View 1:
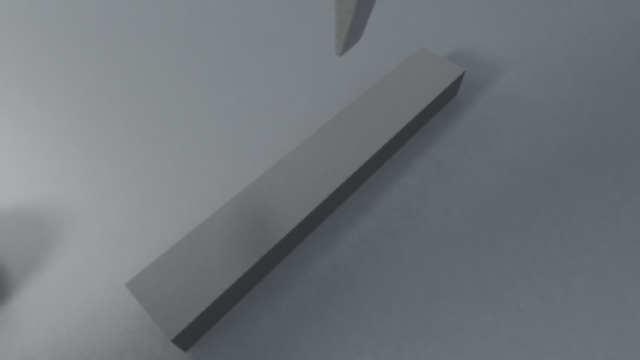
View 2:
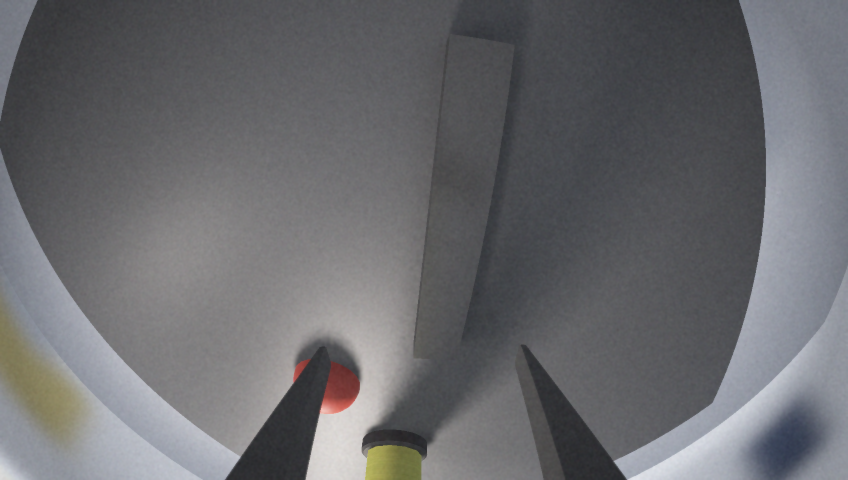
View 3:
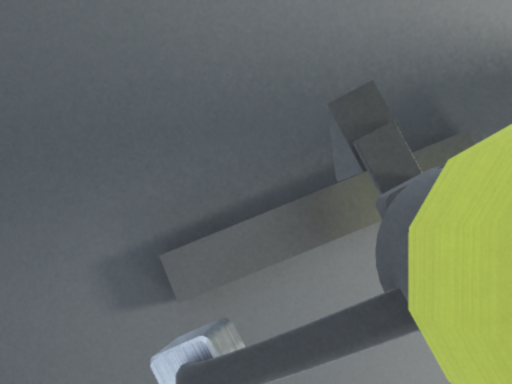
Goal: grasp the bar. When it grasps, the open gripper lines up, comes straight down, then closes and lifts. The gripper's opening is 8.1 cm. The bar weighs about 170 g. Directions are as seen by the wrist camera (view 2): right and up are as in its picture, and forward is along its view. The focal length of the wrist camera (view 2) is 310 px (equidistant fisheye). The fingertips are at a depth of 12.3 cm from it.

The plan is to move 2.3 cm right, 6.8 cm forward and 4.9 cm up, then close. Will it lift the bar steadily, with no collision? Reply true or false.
false
